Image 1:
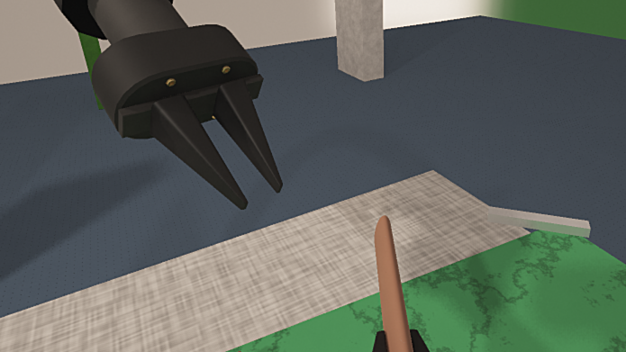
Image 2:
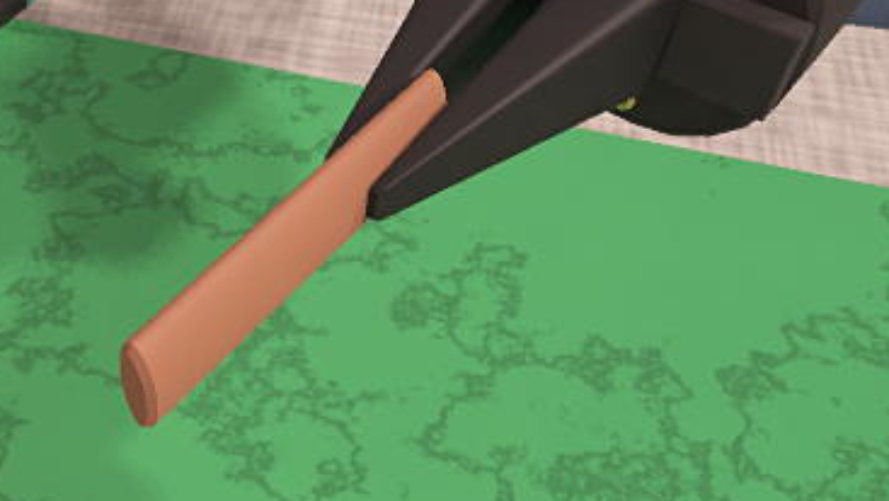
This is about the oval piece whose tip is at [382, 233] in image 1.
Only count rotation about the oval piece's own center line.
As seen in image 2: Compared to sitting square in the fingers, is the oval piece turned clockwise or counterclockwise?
Counterclockwise

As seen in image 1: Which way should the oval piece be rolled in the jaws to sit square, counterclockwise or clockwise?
Counterclockwise
